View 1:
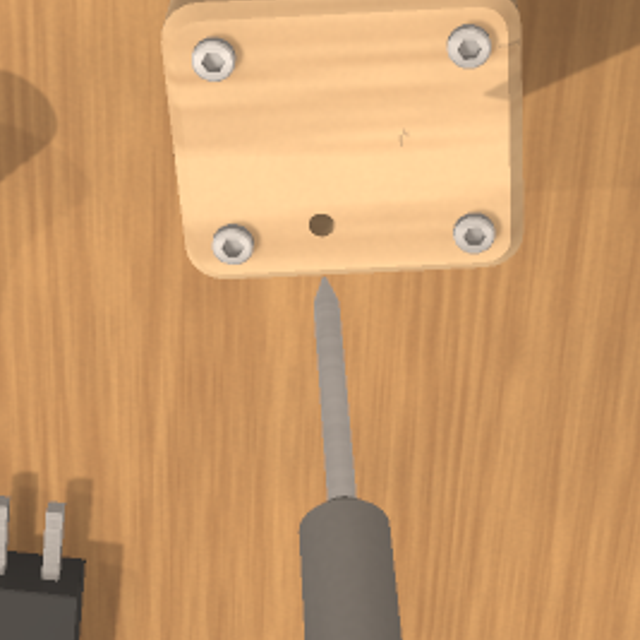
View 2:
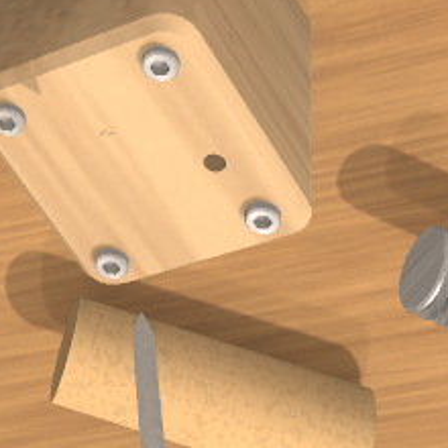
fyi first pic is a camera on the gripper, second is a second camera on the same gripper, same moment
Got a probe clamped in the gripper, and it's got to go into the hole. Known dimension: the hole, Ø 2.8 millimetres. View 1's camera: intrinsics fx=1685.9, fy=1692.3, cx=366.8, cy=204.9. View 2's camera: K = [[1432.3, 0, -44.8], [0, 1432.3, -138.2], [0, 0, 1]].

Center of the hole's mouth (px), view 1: (321, 225)
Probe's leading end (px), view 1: (324, 277)
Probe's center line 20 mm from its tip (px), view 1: (337, 436)
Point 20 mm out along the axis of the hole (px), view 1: (316, 323)
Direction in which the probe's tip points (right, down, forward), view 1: [-0.07, -0.64, 0.77]
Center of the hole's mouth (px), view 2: (214, 163)
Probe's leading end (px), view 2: (141, 314)
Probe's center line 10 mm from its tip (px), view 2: (146, 376)
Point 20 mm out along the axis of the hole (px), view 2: (204, 284)
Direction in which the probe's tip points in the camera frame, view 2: [0.06, -0.36, 0.93]
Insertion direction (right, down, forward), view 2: [0.21, -0.50, 0.84]
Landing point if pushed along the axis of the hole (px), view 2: (159, 172)
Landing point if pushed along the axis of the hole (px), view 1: (329, 166)

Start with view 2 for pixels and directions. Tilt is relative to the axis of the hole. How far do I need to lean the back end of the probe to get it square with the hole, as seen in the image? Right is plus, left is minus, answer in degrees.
-8°

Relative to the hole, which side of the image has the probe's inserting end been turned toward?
Left

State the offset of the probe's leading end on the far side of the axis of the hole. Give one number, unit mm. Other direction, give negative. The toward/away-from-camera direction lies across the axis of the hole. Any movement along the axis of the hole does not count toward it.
3

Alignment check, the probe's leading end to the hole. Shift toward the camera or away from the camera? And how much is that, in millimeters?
3 mm toward

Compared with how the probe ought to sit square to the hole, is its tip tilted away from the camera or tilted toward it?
Away from the camera

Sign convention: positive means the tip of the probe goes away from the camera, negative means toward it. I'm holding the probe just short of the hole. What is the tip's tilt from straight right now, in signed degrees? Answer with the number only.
10
